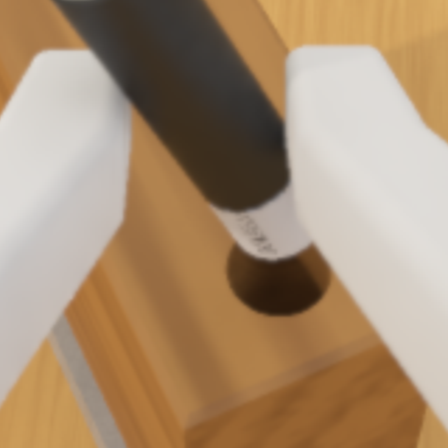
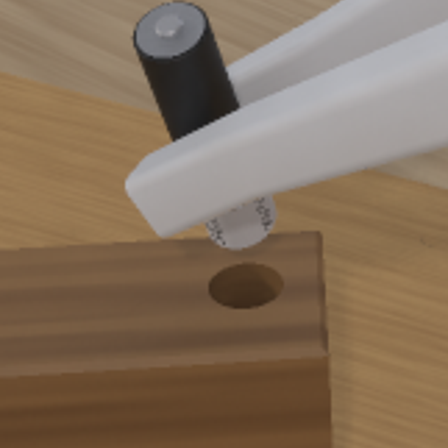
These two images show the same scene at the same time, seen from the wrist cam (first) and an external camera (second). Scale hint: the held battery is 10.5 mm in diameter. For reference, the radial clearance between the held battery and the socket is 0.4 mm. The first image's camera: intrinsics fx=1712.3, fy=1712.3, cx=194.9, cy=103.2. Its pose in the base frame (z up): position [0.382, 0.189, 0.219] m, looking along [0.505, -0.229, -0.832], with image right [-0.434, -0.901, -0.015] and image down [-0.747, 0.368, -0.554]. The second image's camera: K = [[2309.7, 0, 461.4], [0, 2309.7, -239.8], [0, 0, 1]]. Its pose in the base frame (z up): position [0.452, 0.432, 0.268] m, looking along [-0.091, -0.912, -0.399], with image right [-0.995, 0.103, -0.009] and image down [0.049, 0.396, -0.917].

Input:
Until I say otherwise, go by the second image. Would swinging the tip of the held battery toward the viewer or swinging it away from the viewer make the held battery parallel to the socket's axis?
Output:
Toward
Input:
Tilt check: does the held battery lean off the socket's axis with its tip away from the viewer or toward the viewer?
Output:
Away
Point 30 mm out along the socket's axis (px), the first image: (287, 112)
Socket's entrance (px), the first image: (279, 269)
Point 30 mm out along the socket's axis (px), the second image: (236, 113)
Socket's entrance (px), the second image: (245, 285)
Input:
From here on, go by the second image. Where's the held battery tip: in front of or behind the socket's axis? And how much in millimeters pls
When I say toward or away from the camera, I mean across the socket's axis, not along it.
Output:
0.0 mm
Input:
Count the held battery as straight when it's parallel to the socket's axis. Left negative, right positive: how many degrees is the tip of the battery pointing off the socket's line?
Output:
11°
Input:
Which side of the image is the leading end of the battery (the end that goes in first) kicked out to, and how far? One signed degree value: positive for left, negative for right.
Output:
-11°
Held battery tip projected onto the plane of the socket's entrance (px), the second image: (245, 285)
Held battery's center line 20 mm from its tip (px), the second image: (211, 138)
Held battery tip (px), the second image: (242, 220)
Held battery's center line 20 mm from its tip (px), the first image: (206, 107)
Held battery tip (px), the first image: (282, 213)
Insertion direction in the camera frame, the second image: [0.01, 0.92, 0.40]
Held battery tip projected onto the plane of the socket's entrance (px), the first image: (279, 268)
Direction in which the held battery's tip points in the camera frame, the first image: [0.38, 0.53, 0.76]
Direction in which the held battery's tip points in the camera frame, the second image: [0.15, 0.72, 0.68]
